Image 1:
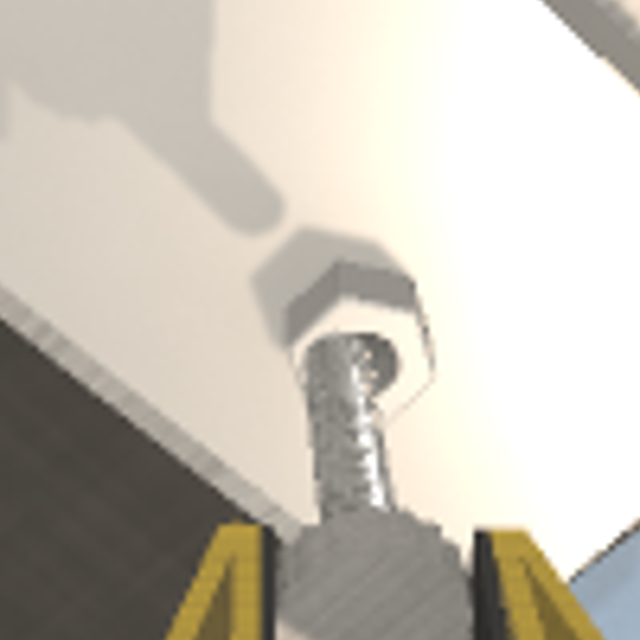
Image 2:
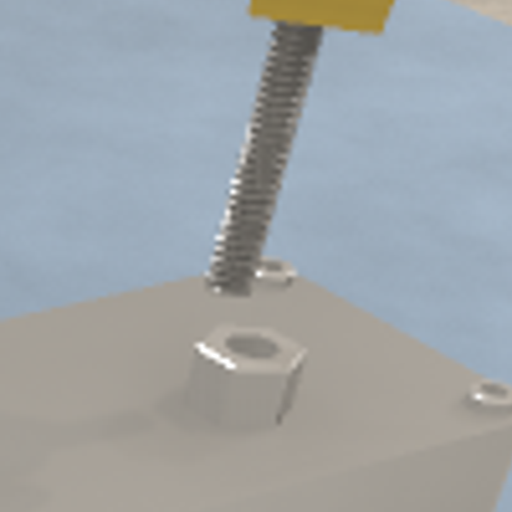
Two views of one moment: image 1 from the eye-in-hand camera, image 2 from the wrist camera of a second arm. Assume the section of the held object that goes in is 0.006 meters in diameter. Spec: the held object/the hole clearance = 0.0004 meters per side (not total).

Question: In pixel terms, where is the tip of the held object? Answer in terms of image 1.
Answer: (336, 359)

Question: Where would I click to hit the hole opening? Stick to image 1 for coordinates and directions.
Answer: (362, 365)

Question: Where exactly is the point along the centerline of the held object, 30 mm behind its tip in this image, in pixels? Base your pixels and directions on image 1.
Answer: (363, 558)

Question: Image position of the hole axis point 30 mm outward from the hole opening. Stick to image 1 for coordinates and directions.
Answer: (380, 548)

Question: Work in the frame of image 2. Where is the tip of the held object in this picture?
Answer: (227, 289)

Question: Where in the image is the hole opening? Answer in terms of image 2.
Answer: (252, 346)

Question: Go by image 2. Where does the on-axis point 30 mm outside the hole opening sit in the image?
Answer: (318, 101)

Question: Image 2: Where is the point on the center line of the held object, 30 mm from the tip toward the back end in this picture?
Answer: (298, 32)

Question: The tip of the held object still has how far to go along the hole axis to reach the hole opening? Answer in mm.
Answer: 7.8 mm

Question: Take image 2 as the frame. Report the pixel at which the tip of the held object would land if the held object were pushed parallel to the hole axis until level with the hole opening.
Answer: (212, 349)

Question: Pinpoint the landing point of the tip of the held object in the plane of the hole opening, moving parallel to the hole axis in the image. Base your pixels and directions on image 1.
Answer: (332, 318)

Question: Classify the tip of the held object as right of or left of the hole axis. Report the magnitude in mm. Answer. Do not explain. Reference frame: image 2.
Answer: left, 4.7 mm

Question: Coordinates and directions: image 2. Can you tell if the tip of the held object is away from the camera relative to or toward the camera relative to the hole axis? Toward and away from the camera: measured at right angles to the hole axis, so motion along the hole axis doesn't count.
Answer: toward

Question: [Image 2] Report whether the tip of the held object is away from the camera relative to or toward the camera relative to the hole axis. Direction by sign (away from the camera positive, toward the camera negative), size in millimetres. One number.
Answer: -2.8

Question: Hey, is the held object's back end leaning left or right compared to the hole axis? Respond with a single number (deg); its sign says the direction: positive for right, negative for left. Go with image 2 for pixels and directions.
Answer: 0.9

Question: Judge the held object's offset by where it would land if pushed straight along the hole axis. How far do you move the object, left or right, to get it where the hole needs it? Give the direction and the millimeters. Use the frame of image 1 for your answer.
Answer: 2.3 mm right

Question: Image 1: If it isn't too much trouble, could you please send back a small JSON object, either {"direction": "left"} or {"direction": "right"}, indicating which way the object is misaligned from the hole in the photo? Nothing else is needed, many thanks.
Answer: {"direction": "left"}
